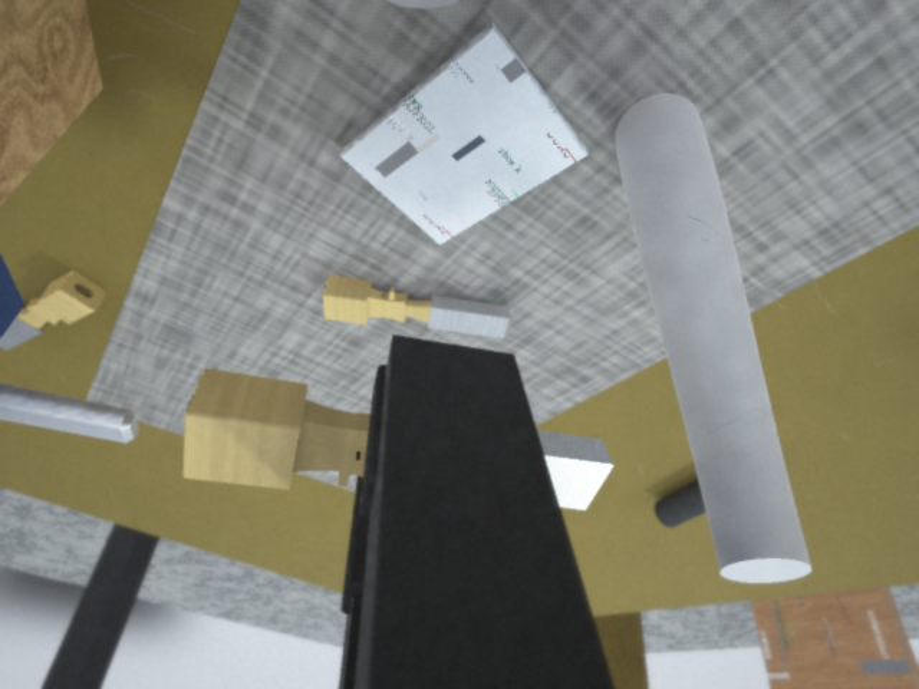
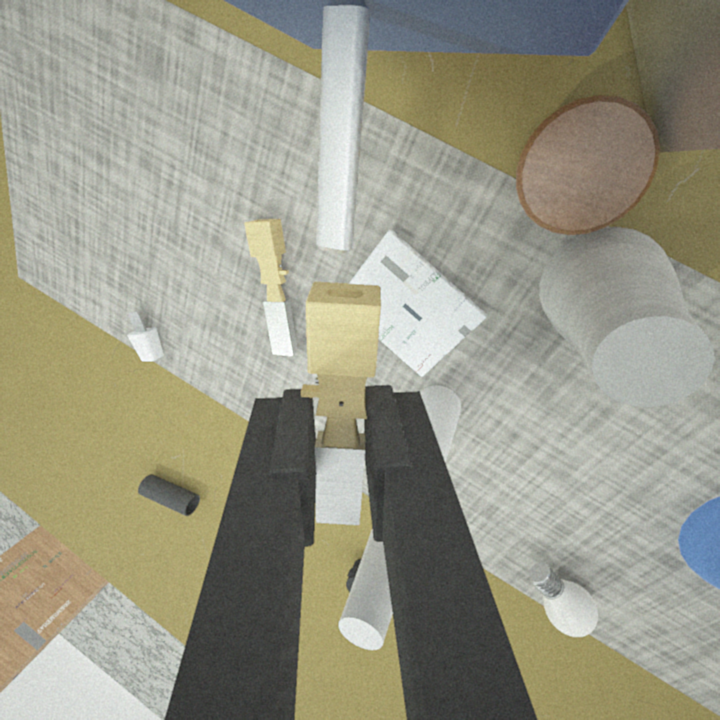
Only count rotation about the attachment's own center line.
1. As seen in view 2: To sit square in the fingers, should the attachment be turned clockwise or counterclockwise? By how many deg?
counterclockwise, 6.0°
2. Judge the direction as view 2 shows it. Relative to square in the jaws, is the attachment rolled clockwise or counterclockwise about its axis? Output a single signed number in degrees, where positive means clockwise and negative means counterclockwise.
6.0
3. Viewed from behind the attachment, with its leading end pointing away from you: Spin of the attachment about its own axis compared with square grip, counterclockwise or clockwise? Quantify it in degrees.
counterclockwise, 6.0°
